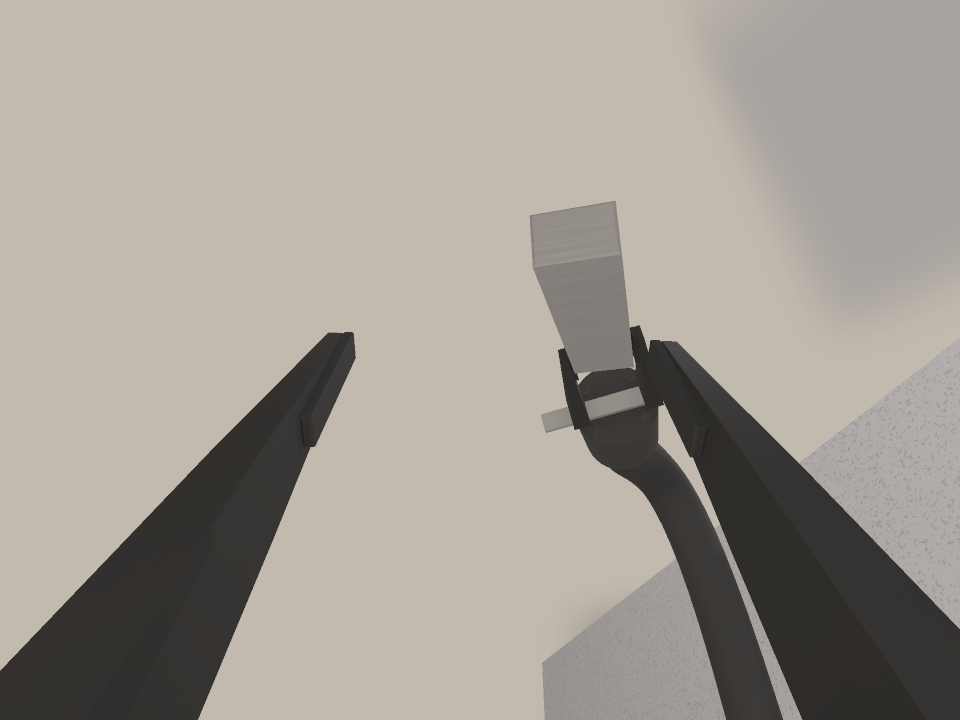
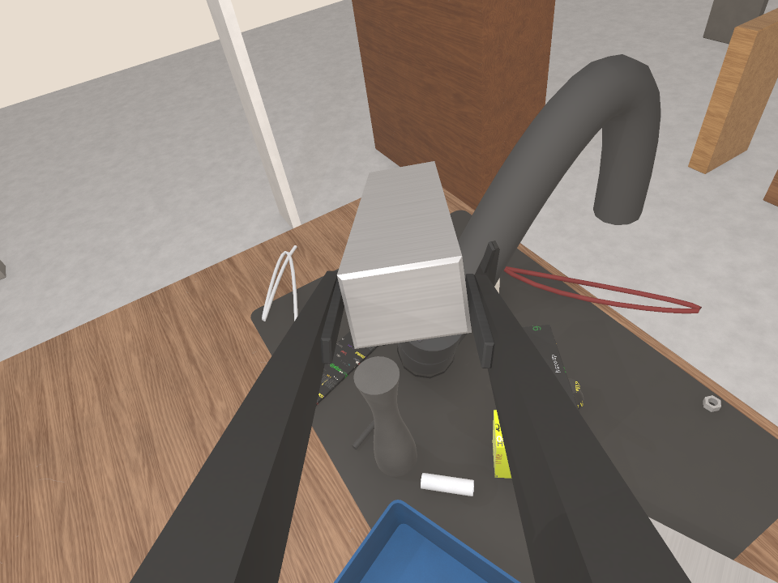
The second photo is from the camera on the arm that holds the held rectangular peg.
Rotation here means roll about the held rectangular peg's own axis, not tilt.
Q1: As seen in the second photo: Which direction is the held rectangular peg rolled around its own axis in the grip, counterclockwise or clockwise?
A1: Counterclockwise
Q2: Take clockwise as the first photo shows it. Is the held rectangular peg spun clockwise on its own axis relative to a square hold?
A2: Yes
